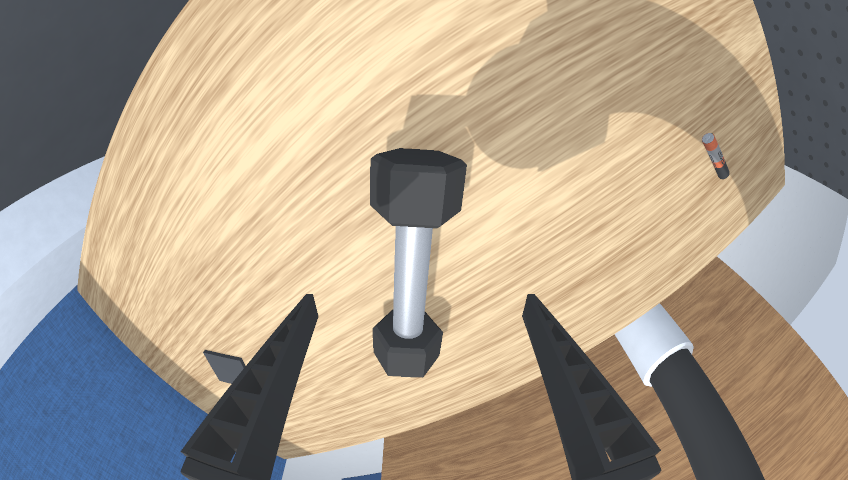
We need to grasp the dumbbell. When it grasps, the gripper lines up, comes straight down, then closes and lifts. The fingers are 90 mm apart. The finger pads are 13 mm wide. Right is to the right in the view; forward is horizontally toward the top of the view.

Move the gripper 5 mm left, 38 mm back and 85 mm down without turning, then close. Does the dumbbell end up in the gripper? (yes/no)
yes

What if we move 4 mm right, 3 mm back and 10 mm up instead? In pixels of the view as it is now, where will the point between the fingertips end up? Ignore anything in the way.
(429, 329)

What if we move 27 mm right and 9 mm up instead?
(487, 321)
